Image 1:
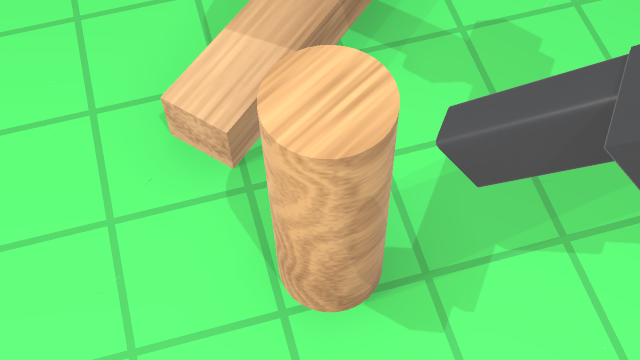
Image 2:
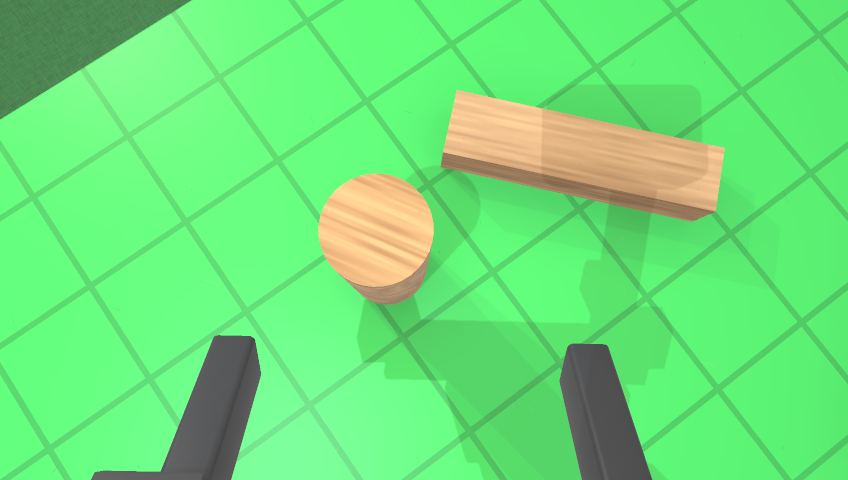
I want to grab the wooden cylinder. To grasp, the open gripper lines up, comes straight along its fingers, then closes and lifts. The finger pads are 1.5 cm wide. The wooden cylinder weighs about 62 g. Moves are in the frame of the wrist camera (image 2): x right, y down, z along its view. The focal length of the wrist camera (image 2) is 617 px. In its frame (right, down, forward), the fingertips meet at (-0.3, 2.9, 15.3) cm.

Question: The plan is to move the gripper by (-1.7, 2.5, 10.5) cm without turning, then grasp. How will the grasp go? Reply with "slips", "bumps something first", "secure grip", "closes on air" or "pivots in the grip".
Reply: closes on air

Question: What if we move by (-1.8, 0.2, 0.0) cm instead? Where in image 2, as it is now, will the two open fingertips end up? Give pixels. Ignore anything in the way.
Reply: (187, 362) and (490, 369)
